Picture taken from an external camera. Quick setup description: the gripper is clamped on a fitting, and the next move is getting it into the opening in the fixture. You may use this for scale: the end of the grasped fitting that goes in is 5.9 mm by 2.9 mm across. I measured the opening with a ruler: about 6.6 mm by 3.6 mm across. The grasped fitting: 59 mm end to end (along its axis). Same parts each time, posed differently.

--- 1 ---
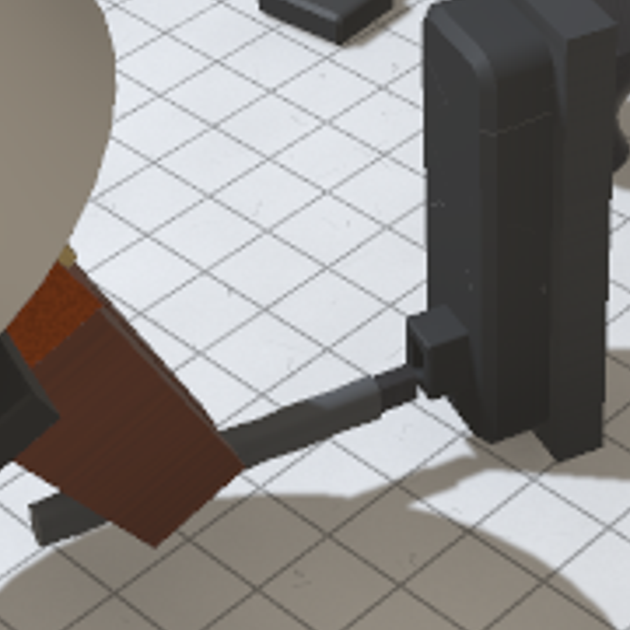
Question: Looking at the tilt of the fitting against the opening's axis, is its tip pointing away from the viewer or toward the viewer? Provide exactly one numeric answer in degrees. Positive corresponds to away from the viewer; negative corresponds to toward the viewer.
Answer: 2

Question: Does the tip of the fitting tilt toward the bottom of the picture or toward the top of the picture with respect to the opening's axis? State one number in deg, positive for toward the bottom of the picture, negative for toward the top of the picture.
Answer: -1
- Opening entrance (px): [417, 359]

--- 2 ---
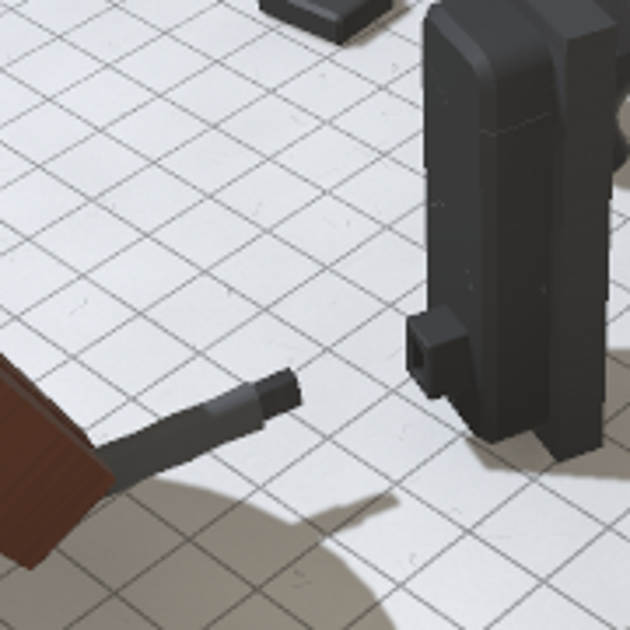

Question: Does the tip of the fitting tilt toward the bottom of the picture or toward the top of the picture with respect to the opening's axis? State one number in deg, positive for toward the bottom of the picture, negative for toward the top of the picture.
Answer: -4
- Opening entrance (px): [417, 359]

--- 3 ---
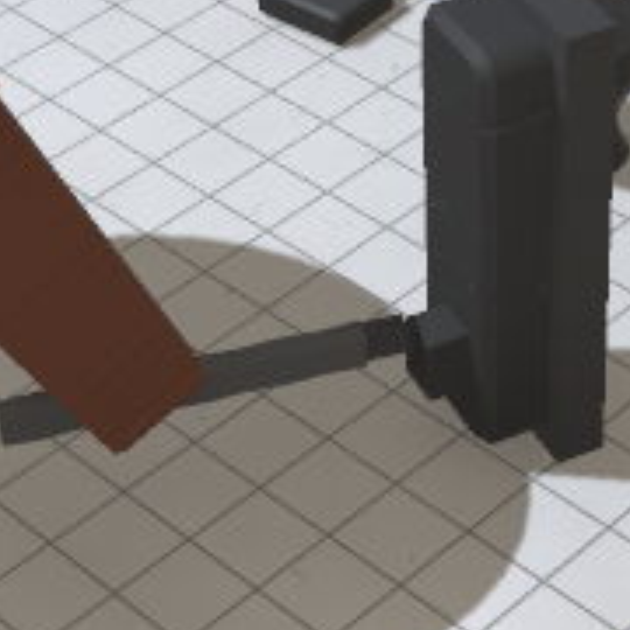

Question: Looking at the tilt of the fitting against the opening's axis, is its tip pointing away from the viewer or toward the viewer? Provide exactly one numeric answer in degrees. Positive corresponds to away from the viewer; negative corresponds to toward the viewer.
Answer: -6

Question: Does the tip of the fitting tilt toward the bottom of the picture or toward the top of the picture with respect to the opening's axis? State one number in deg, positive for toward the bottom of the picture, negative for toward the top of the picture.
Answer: 6
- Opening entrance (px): [417, 359]

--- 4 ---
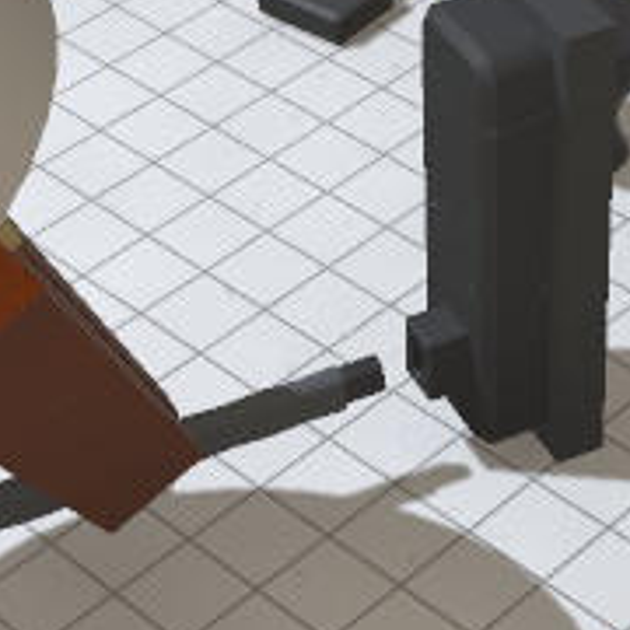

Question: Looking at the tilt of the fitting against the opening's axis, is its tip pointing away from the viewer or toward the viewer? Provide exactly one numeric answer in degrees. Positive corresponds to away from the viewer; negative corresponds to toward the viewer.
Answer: 0

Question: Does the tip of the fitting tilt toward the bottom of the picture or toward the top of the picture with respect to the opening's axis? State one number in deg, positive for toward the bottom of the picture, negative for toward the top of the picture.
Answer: 0
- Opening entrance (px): [417, 359]

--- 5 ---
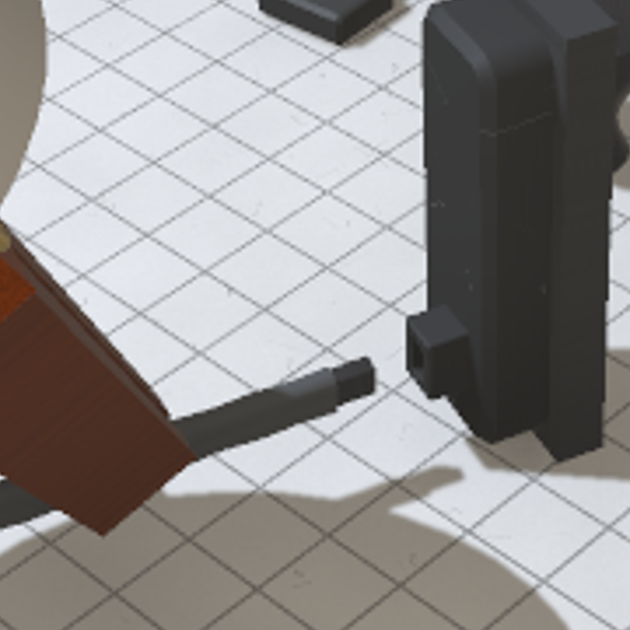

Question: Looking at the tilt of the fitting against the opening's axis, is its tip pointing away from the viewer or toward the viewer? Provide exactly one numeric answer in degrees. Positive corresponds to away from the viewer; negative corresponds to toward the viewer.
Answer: 0

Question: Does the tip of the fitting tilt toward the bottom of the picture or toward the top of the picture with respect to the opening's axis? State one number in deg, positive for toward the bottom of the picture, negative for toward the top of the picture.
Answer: 0
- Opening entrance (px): [417, 359]

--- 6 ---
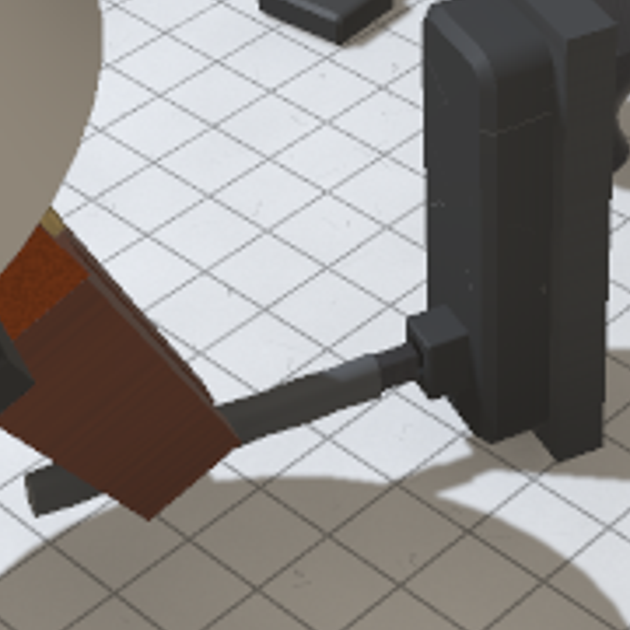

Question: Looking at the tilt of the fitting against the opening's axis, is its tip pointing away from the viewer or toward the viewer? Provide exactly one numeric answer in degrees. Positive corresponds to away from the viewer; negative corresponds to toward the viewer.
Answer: 0

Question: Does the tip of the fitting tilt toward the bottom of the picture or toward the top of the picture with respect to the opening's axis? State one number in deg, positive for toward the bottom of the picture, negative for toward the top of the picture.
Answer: 0
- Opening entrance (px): [417, 359]

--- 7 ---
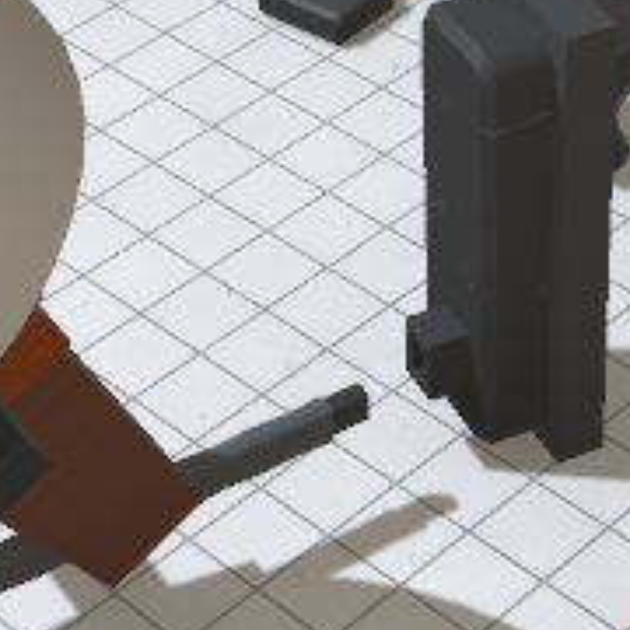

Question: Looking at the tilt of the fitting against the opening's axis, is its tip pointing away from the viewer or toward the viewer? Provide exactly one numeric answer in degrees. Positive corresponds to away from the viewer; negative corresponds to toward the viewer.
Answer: 6

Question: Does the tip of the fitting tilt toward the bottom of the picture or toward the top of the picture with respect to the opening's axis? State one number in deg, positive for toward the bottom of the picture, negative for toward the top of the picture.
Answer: -5
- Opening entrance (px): [417, 359]

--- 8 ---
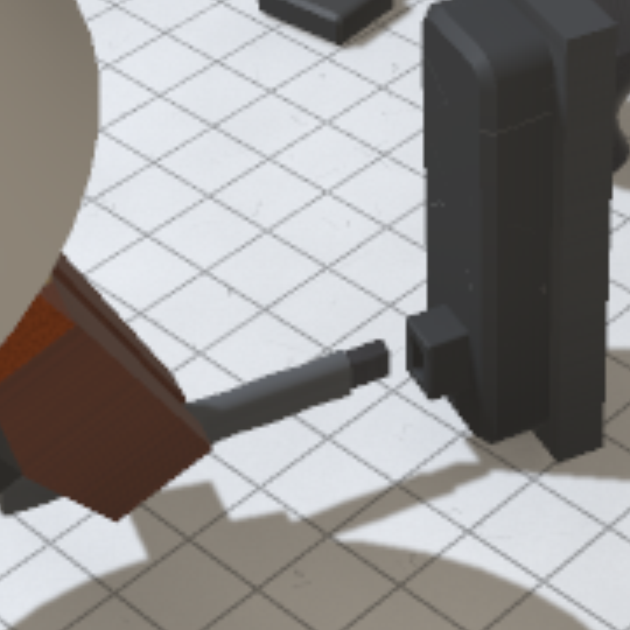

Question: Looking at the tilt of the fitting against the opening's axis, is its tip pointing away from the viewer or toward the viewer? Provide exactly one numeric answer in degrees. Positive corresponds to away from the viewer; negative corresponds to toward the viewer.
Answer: 0

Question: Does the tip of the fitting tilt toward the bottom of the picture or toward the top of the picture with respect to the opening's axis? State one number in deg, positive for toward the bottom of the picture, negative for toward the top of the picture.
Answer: 0
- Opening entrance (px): [417, 359]
